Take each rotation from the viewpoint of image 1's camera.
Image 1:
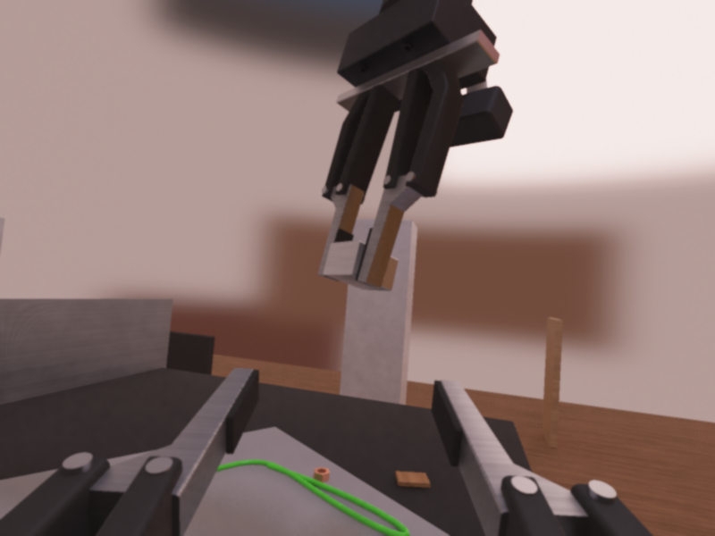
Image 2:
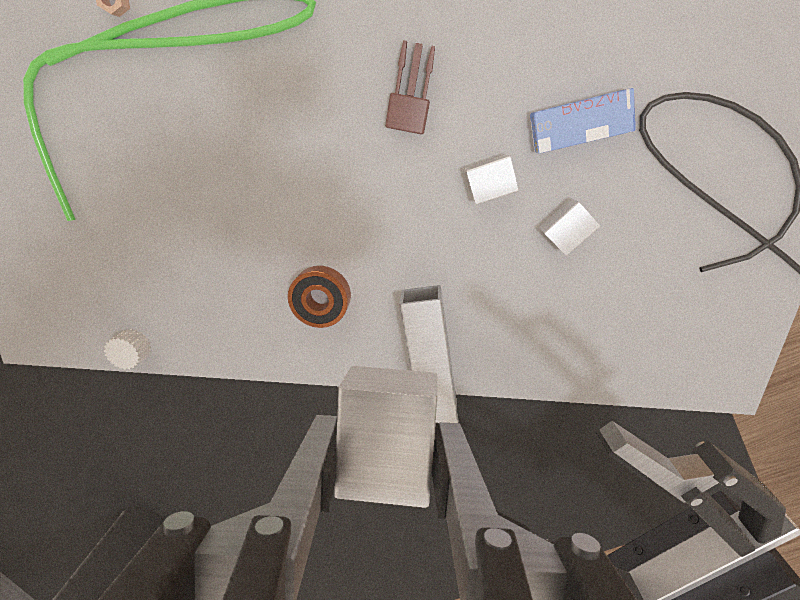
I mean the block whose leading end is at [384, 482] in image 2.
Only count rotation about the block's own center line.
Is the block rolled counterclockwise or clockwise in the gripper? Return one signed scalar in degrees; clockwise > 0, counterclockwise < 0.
-5
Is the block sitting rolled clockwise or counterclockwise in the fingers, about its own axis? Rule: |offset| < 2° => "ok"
counterclockwise
